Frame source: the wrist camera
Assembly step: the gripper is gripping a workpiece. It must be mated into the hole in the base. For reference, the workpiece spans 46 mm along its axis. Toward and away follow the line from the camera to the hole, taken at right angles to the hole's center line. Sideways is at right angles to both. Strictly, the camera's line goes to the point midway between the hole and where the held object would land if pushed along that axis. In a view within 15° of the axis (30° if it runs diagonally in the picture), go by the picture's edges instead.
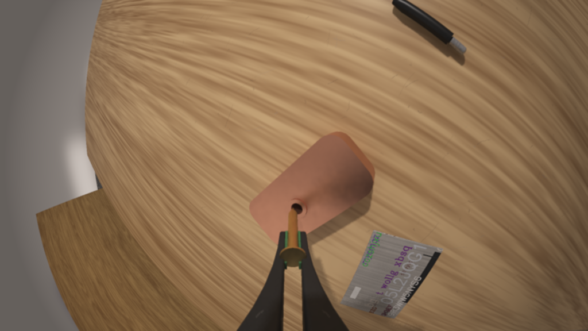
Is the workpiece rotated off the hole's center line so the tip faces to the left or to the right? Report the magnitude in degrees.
left, 20°

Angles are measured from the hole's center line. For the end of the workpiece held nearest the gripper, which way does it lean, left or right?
right

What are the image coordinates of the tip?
[292, 208]

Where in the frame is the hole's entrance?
[296, 208]

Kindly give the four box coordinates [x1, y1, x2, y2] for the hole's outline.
[291, 203, 302, 214]

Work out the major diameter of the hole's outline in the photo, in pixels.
13 px

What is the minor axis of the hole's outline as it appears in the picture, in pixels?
10 px

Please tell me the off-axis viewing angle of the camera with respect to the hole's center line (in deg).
36°

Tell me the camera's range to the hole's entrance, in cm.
13.0 cm

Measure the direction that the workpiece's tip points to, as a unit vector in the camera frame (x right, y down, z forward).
[0.00, -0.27, 0.96]

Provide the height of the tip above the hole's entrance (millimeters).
0.3 mm

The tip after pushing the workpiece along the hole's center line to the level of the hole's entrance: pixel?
[293, 208]

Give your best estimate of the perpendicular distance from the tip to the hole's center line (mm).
2.5 mm
